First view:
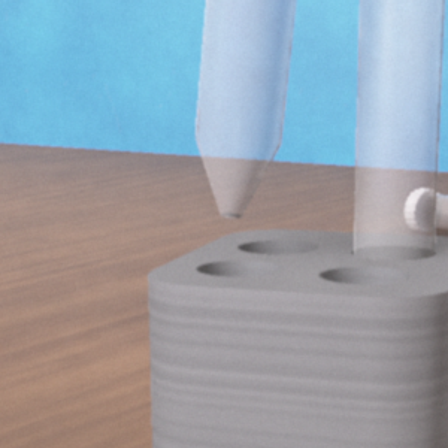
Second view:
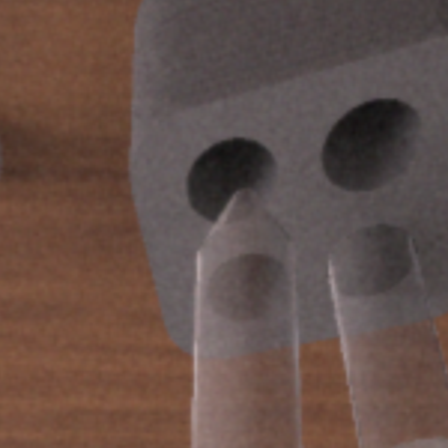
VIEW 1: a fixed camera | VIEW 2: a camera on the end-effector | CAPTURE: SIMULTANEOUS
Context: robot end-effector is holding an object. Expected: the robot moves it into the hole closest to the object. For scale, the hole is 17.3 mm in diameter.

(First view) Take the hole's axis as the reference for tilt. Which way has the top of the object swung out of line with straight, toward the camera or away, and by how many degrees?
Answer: Toward the camera, 6°
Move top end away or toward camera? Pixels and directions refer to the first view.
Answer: away
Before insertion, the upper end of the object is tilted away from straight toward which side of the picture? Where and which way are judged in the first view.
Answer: Right
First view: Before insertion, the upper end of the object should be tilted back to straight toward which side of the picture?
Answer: Left
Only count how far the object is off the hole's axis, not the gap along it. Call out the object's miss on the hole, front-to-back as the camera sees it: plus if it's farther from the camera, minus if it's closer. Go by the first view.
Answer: +3 mm
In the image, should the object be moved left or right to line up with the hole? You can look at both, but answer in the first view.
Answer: Right
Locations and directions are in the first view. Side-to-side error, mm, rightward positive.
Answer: -2 mm
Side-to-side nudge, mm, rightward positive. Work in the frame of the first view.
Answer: 2 mm
